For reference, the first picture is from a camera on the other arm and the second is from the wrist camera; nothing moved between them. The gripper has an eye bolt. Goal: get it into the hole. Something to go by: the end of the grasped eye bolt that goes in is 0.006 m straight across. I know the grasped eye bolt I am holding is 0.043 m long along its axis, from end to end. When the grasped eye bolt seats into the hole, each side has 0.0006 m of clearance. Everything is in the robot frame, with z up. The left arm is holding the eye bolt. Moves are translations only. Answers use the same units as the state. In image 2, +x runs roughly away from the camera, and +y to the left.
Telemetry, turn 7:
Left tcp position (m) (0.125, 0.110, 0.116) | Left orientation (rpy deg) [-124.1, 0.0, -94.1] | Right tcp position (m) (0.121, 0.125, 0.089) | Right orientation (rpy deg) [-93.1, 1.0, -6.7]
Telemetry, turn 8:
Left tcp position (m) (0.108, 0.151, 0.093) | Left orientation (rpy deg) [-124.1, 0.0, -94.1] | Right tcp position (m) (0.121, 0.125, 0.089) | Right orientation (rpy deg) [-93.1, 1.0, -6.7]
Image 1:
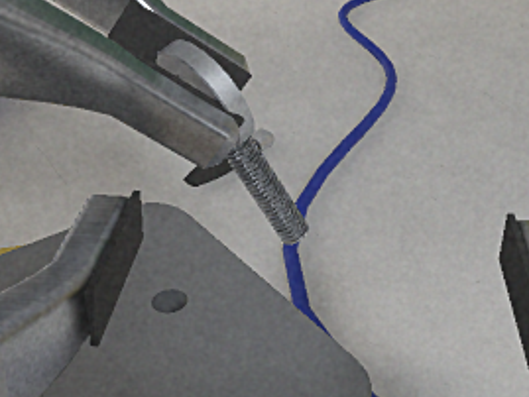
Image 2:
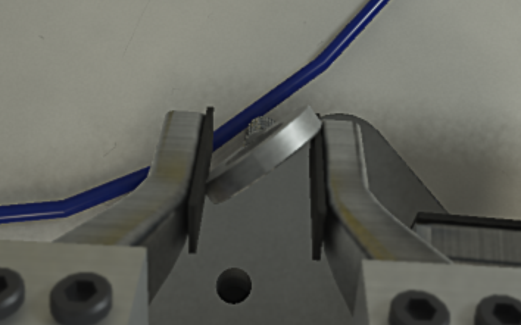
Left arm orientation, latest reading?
[-124.1, 0.0, -94.1]
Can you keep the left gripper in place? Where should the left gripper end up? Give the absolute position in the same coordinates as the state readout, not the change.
(0.108, 0.151, 0.093)
